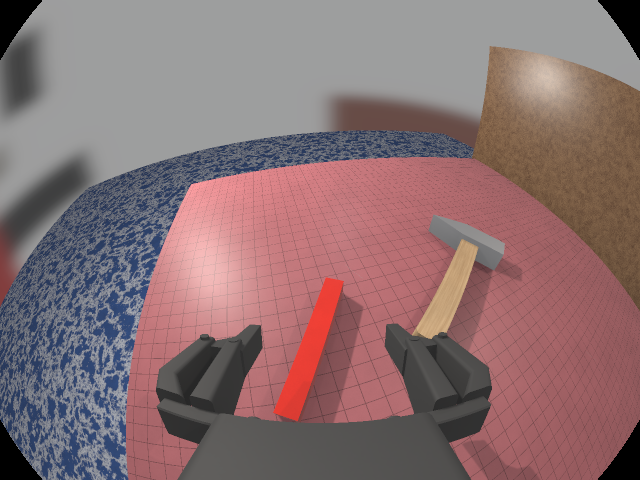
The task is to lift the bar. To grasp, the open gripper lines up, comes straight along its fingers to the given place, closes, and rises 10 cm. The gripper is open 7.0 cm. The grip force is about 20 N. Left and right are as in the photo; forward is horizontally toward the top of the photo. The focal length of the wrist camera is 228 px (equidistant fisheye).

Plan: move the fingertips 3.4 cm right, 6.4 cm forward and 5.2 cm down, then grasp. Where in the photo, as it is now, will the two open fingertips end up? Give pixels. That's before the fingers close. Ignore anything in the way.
[322, 298] and [397, 296]

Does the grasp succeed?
No.

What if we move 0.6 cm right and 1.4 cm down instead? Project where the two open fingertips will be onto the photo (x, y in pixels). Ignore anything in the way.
[277, 346] and [390, 344]

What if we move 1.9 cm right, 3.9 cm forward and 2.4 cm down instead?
[301, 304] and [393, 302]

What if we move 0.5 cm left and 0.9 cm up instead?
[249, 328] and [381, 328]

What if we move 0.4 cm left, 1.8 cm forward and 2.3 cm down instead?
[267, 327] and [368, 327]
